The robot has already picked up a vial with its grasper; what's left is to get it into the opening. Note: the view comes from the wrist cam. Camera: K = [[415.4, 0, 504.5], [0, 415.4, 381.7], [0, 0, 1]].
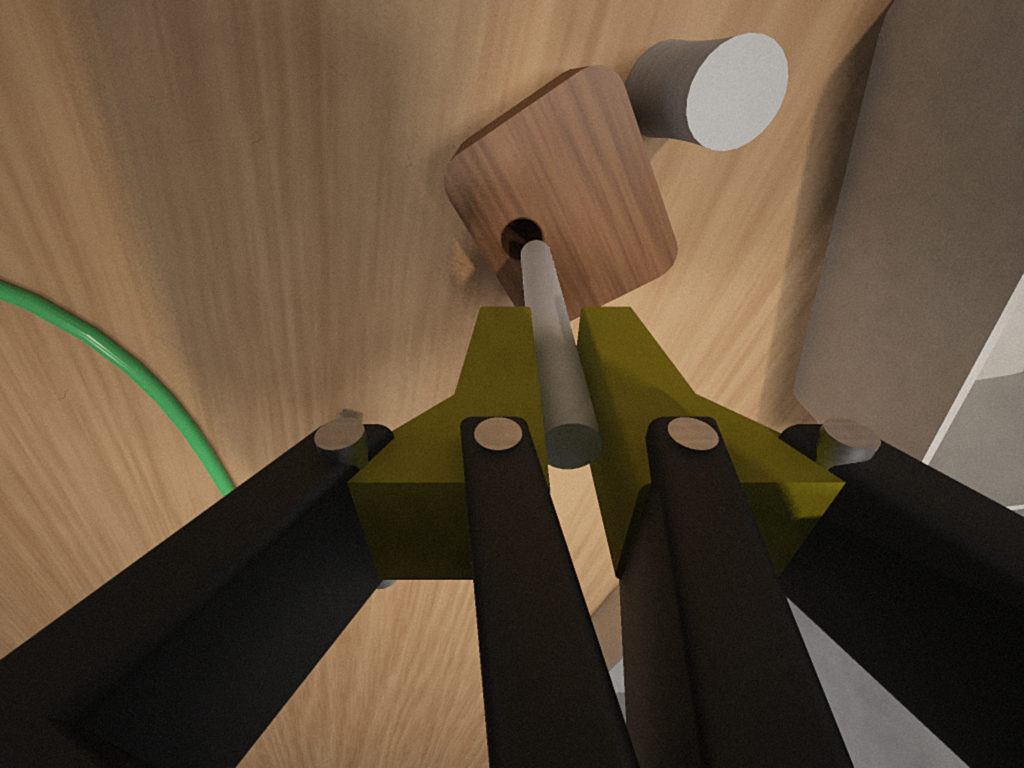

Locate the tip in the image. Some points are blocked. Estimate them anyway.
(535, 254)
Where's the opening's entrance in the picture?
(521, 240)
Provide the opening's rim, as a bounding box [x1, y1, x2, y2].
[501, 219, 542, 260]
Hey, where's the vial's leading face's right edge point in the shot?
(548, 251)
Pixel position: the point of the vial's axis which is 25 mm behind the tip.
(542, 290)
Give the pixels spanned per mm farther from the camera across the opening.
3.5
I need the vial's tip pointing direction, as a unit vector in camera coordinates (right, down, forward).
[0.00, -0.58, 0.81]
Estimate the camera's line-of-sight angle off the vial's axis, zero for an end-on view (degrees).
19
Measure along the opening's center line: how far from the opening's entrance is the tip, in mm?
5.6 mm
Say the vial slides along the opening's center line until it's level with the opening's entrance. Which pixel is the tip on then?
(534, 247)
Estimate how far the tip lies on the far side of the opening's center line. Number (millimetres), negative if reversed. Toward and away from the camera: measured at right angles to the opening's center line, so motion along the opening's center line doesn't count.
2.8
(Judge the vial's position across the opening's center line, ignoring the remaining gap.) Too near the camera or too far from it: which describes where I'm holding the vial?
Too far from it.
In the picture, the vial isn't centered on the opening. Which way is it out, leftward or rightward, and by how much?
Rightward, 3.2 mm
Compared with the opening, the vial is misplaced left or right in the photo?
Right
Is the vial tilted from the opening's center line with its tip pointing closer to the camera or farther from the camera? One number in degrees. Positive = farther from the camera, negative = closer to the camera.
0
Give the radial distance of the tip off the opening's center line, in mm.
4.2
